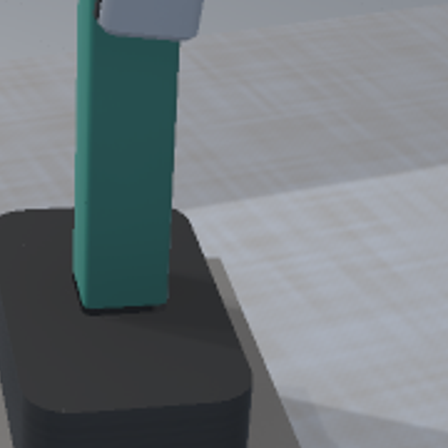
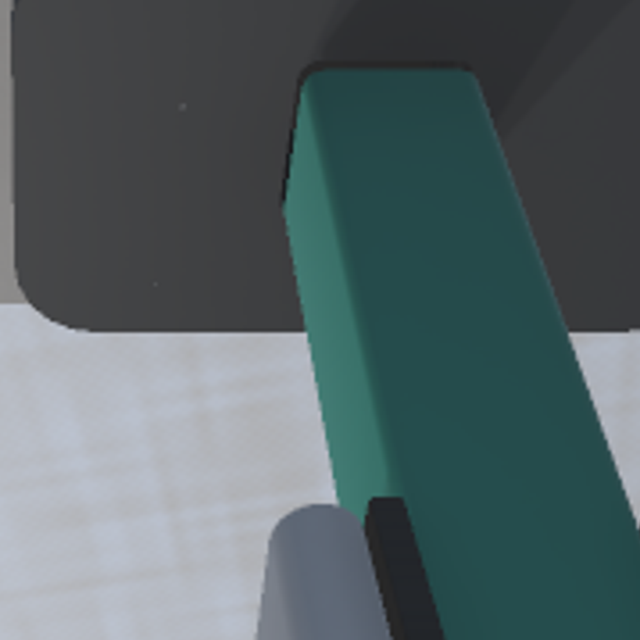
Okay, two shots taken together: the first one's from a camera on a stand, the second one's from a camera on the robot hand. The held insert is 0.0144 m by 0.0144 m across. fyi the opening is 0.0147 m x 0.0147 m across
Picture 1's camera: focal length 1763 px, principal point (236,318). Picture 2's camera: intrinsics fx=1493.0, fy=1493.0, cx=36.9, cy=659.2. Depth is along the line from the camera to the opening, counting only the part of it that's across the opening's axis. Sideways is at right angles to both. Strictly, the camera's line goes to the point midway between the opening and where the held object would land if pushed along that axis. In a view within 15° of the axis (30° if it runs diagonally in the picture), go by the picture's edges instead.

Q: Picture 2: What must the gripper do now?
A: It's lined up and straight, so guide it straight in.
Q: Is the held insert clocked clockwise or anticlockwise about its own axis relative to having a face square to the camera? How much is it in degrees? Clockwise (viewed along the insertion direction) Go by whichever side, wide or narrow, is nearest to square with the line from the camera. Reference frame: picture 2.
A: clockwise, 22°
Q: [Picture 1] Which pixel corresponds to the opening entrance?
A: (119,291)
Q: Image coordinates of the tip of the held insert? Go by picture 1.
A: (119,284)
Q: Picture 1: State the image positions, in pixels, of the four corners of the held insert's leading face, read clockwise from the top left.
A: (72,265), (153,261), (168,303), (84,309)
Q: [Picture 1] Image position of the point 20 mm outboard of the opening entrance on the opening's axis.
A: (122,188)
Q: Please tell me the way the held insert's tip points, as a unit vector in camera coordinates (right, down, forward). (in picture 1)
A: [-0.06, 0.85, 0.53]
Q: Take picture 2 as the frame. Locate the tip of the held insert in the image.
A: (377,150)
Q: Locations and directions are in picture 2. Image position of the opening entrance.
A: (374,141)
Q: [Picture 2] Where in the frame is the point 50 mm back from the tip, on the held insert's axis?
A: (492,584)
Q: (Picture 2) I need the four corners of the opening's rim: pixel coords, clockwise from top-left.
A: (300,60), (479,60), (442,216), (277,216)
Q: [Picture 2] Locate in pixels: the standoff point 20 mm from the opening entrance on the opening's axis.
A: (411,284)
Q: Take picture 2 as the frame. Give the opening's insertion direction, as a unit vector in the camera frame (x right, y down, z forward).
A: [0.00, -0.77, 0.64]
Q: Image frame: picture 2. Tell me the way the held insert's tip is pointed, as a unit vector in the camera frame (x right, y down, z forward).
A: [0.00, -0.77, 0.64]
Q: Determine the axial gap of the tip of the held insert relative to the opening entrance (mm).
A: 1 mm
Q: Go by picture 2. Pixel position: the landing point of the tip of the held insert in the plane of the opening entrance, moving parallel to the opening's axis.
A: (375,141)
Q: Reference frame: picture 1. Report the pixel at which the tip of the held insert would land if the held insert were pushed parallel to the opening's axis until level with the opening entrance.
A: (119,291)
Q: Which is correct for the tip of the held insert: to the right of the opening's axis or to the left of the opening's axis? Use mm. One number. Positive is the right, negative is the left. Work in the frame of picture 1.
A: 0
